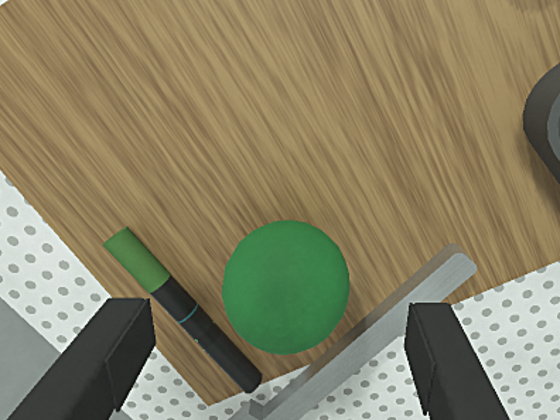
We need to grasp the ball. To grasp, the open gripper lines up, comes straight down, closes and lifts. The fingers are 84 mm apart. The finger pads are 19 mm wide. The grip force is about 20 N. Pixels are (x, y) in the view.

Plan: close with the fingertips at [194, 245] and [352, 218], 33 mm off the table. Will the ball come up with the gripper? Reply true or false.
false
